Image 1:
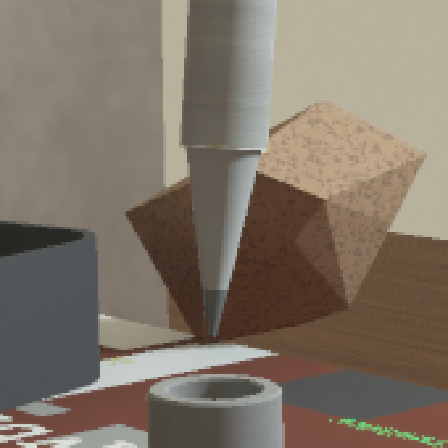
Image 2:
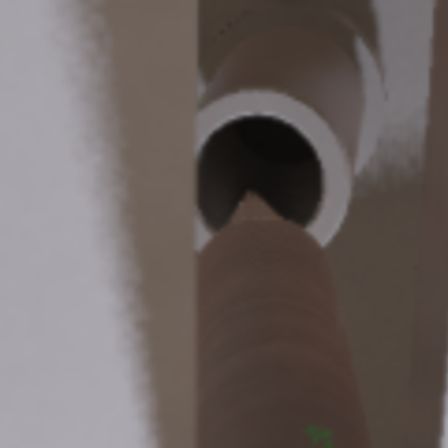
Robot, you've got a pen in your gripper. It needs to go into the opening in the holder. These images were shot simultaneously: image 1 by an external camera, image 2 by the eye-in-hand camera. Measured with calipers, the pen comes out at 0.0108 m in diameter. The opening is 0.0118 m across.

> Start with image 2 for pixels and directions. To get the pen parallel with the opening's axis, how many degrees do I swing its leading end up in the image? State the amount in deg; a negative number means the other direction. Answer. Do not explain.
-3

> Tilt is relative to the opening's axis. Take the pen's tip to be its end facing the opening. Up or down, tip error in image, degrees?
Up 3°
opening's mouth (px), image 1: (214, 388)
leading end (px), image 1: (211, 335)
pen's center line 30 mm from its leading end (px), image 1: (227, 91)
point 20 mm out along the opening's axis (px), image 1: (211, 228)
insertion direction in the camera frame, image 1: [0.03, 0.98, 0.19]
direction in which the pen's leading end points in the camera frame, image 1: [-0.06, 1.00, 0.08]
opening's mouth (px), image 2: (257, 182)
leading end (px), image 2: (251, 197)
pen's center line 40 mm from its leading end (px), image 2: (271, 373)
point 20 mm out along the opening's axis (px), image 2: (234, 239)
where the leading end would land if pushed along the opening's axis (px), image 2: (258, 180)
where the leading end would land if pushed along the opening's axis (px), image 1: (212, 388)

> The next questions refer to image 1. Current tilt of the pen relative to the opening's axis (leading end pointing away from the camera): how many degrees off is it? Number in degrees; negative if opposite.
-7

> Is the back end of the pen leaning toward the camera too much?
No
